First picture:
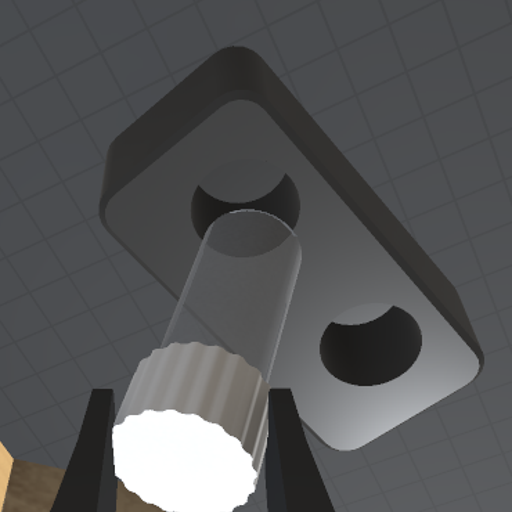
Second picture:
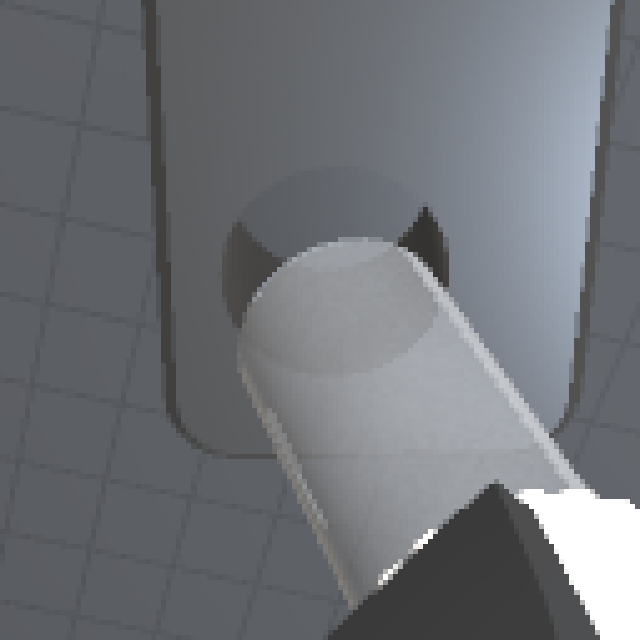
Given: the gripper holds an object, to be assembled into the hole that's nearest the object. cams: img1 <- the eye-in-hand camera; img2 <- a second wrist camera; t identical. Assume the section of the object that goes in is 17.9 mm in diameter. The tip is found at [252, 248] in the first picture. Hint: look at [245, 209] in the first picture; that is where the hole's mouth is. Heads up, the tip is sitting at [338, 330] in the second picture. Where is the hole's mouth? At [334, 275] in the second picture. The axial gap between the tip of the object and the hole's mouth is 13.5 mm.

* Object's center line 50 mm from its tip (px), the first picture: [186, 445]
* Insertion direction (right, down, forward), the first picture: [0.07, -0.59, 0.81]
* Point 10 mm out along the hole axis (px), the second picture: [336, 325]
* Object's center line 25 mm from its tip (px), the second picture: [438, 501]
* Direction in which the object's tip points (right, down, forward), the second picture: [-0.20, -0.60, 0.77]
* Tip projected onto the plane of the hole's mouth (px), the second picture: [334, 262]
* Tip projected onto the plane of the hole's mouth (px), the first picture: [249, 214]
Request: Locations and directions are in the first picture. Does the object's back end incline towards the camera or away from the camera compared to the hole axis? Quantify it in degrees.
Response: Away, 5°
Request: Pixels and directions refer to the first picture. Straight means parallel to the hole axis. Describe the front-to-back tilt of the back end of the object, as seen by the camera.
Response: Leaning away from the camera
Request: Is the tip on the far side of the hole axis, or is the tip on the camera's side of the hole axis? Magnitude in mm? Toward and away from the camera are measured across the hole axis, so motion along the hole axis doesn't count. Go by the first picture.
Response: Far side, 1.1 mm
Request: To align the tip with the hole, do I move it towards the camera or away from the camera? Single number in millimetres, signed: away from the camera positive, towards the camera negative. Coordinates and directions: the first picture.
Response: -1.1
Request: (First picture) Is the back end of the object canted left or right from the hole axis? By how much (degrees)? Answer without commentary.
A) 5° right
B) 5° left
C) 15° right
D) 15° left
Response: D
